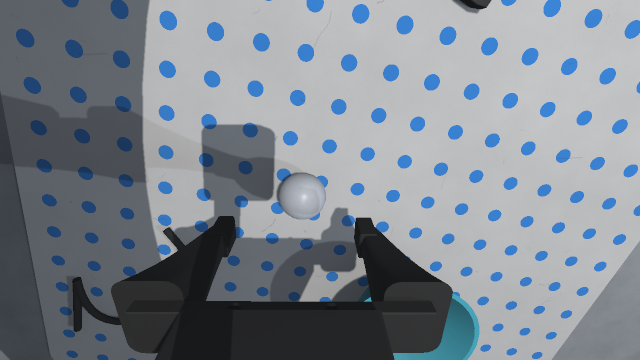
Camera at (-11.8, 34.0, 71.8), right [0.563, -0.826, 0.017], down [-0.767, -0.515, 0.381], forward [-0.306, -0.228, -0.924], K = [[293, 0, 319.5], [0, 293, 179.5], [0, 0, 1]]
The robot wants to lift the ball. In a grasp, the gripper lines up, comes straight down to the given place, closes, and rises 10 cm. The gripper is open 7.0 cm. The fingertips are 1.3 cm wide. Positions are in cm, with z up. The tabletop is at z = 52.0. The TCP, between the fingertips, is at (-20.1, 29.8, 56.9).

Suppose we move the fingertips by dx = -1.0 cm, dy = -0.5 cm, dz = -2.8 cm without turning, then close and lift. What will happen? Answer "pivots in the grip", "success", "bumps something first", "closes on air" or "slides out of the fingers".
slides out of the fingers

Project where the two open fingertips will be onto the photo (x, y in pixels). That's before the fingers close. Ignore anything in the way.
(245, 220) and (346, 220)

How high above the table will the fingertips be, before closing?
2.0 cm

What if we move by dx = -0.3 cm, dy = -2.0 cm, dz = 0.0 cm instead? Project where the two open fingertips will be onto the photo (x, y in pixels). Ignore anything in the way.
(262, 246) and (377, 247)
